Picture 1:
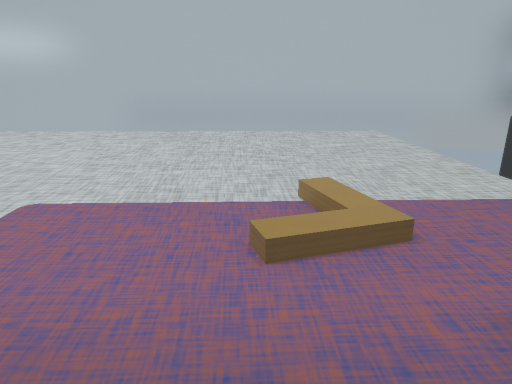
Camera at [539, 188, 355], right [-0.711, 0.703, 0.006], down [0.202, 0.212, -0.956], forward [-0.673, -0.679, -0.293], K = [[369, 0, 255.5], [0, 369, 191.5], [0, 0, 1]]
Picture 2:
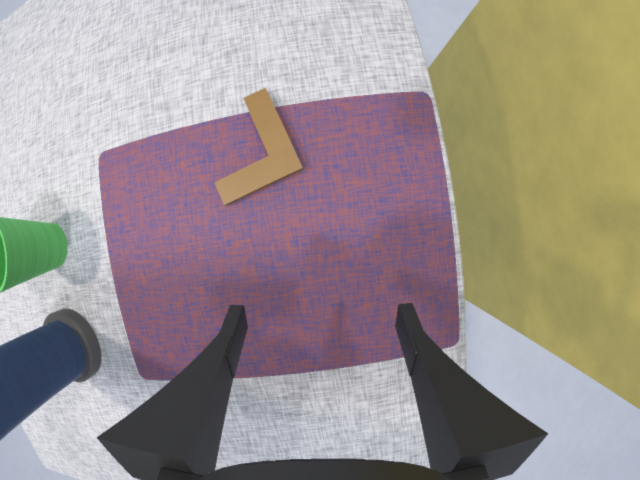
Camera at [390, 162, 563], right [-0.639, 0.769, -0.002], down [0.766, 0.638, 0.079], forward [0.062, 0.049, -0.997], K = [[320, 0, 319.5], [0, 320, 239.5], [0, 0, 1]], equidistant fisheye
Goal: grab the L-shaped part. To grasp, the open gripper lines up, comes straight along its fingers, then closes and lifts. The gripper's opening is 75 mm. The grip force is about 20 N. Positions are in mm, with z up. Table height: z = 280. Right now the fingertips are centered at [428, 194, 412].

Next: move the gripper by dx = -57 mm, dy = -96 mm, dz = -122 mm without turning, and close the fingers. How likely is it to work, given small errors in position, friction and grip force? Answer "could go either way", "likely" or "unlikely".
could go either way

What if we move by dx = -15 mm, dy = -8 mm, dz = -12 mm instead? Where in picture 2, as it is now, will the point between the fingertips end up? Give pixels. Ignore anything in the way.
[328, 280]

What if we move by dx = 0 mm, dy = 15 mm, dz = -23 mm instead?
[341, 320]

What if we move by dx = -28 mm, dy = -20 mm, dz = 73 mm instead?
[331, 279]

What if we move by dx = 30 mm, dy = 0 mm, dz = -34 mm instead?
[290, 335]
